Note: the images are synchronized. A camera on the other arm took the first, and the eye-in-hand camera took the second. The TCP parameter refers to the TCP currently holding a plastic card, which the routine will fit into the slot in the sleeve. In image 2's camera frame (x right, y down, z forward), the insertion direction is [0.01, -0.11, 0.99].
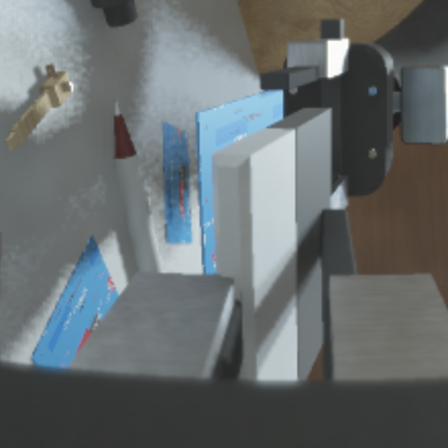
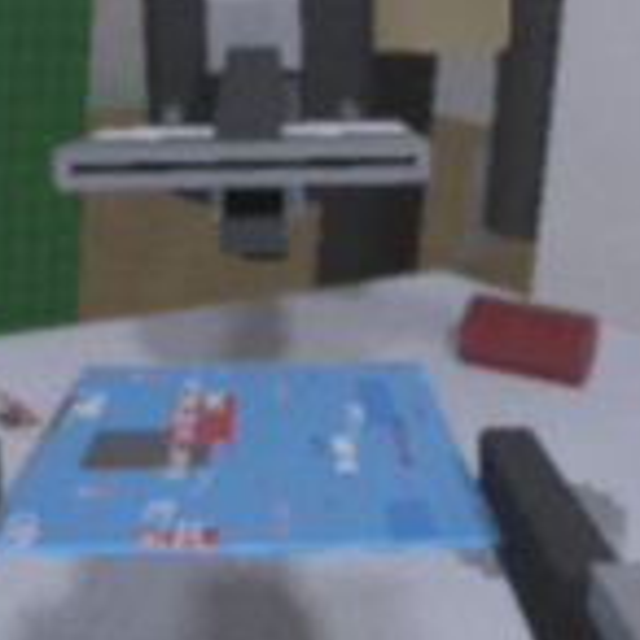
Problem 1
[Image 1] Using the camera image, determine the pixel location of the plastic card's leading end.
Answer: [200, 212]
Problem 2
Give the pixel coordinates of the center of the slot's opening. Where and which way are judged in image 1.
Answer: [318, 222]
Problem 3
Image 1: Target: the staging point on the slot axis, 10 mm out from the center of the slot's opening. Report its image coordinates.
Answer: [325, 212]
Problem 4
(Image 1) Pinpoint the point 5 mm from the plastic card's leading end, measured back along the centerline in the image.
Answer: [207, 207]
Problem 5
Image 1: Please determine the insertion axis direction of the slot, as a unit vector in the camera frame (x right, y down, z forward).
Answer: [-0.21, 0.13, -0.97]
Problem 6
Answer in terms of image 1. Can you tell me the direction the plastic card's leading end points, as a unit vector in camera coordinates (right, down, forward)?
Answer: [-0.21, 0.14, -0.97]
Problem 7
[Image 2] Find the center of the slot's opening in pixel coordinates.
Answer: [241, 165]
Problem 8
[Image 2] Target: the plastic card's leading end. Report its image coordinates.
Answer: [251, 366]
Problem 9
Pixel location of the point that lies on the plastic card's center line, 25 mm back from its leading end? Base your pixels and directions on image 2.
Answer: [247, 403]
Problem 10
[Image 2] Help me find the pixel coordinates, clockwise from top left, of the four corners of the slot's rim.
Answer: [72, 163], [412, 155], [412, 167], [72, 175]
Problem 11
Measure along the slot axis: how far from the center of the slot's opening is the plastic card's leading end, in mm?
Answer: 0.2 mm
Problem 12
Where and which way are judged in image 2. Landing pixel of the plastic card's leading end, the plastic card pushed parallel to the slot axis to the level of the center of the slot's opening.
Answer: [251, 365]
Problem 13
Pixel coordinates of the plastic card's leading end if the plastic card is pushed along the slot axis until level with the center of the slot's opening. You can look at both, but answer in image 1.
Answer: [200, 212]
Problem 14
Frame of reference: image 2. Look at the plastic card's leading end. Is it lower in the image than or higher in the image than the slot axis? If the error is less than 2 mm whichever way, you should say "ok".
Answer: Lower
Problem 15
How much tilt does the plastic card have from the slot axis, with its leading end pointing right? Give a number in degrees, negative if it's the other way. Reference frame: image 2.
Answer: 0
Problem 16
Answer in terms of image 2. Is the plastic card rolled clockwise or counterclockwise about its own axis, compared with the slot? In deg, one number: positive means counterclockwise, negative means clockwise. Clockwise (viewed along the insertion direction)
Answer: 0
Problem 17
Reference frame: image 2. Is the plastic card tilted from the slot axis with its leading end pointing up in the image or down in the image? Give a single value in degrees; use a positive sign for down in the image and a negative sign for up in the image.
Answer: 0
